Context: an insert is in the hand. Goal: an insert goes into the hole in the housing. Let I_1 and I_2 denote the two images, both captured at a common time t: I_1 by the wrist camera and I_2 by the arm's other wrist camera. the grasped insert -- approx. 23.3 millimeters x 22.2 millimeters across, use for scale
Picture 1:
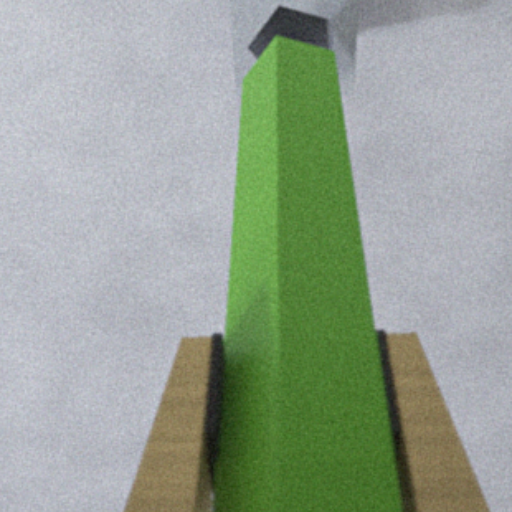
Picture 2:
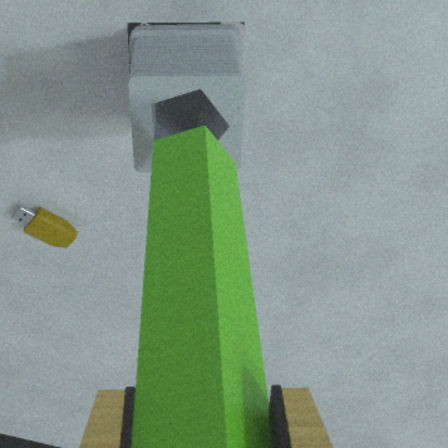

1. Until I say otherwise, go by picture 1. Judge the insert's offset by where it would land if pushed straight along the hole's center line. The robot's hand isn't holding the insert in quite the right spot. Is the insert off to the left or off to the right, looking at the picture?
It's off to the left.
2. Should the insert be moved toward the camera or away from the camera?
away from the camera
